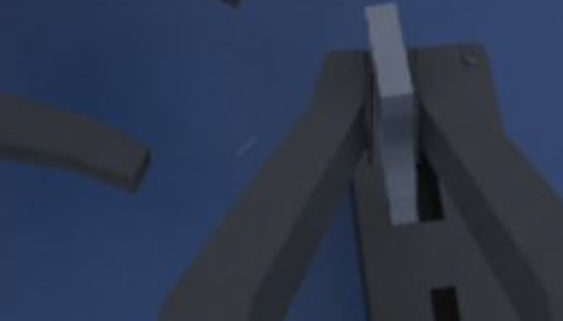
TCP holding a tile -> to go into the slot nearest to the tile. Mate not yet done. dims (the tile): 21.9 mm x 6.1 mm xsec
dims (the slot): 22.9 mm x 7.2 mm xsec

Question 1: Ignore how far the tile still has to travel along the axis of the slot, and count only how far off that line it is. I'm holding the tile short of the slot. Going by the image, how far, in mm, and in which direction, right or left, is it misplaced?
7.2 mm, left

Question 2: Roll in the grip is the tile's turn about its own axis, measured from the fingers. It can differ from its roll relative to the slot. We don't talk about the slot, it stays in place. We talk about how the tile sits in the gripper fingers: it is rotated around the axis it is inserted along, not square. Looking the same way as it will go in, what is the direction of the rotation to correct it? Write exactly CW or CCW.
CW

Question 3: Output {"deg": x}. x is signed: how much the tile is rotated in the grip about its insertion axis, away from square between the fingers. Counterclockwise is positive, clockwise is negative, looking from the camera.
{"deg": 7}

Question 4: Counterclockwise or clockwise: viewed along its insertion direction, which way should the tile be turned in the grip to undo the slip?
It should be turned clockwise in the grip.

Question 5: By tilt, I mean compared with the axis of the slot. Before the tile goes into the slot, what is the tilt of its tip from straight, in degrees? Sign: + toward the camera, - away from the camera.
+8°

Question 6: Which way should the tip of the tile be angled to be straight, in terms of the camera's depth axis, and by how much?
Away from the camera, 8°

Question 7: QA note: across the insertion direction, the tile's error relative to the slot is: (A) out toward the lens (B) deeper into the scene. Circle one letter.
A

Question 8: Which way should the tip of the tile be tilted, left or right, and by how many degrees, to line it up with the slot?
Left, 7 degrees

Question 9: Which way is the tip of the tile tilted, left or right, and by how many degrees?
Right, 7 degrees
